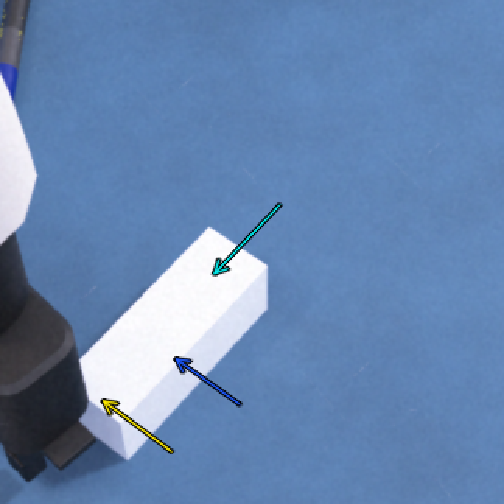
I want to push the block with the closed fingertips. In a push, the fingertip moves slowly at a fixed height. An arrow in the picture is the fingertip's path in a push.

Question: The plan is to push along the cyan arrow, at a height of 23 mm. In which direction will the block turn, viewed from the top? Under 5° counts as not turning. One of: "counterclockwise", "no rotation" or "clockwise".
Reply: no rotation
